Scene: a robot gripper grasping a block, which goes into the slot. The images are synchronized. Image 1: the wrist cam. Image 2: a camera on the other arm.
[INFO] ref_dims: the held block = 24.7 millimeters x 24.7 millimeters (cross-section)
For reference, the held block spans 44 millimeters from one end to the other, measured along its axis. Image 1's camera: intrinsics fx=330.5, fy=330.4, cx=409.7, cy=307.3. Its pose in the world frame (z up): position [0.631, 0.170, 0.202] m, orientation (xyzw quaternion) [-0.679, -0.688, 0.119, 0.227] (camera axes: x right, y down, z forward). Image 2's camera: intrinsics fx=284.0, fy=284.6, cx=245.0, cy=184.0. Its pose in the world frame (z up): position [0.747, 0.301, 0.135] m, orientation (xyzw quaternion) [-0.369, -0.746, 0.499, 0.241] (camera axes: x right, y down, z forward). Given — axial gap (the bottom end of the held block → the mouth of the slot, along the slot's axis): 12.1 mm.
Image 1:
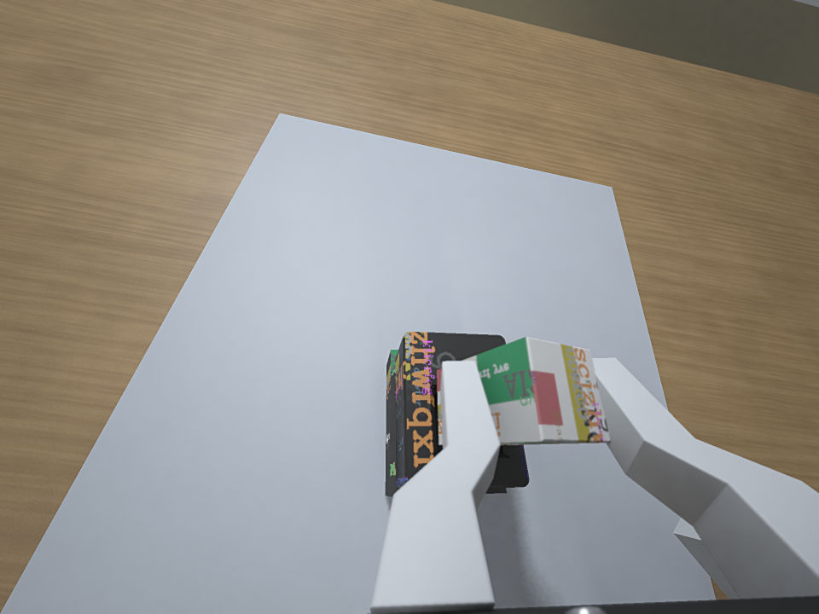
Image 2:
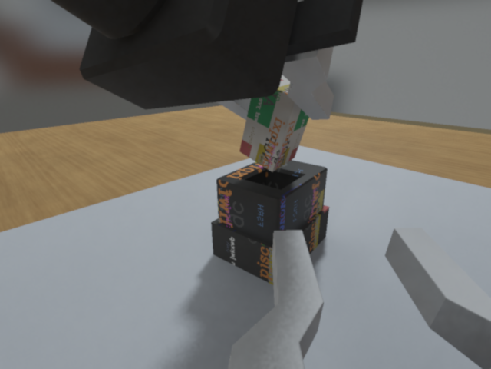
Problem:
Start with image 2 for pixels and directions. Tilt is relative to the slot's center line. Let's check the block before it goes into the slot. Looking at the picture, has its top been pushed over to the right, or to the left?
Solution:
Right

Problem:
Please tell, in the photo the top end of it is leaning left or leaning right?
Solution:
right

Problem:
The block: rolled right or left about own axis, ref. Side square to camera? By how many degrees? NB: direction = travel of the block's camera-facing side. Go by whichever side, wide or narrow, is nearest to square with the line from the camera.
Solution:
left, 27°

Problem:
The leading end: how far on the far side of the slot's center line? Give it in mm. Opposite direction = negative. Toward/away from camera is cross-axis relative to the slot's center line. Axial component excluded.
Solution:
3.2

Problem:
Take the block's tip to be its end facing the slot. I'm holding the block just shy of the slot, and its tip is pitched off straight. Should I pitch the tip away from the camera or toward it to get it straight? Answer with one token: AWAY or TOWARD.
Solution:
TOWARD

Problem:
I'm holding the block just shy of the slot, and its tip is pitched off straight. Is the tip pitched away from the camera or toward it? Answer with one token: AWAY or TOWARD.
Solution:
AWAY
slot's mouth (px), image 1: [468, 416]
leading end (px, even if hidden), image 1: [466, 408]
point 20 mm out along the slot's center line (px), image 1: [486, 405]
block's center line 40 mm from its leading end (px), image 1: [557, 391]
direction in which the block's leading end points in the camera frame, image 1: [-0.46, 0.35, 0.81]
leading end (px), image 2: [267, 155]
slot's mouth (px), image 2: [272, 175]
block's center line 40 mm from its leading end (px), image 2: [285, 91]
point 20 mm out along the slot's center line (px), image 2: [273, 144]
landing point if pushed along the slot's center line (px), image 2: [266, 174]
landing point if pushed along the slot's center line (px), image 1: [457, 414]

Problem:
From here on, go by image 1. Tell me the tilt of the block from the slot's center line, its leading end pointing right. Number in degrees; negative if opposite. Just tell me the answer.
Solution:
-19

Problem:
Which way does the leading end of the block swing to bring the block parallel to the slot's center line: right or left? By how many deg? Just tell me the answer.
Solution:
right, 19°

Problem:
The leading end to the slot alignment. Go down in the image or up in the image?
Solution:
down
